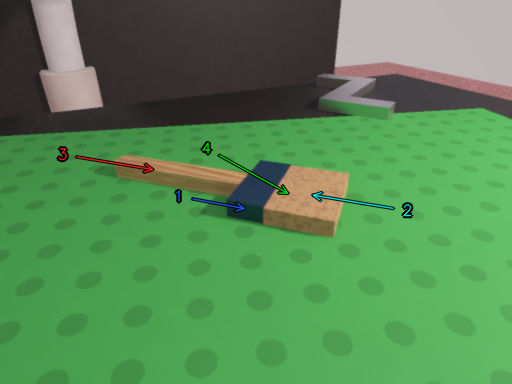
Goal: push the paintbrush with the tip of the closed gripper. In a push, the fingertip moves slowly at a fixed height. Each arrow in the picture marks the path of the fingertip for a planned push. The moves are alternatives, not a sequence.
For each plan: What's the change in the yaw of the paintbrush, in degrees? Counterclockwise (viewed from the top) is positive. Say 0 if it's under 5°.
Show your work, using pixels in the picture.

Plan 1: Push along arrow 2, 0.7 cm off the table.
Center of mass: (250, 186)
Path: (393, 208) to (313, 195)
Looking along the push, its line passes 0.1 cm right of the center of mass.
That leaves almost no lever to turn it.
Answer: 0

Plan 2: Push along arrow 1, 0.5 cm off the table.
Center of mass: (250, 186)
Path: (192, 198) to (244, 208)
Looking along the push, its line passes 2.9 cm right of the center of mass.
Pushing on the right turns it counterclockwise.
Answer: 11
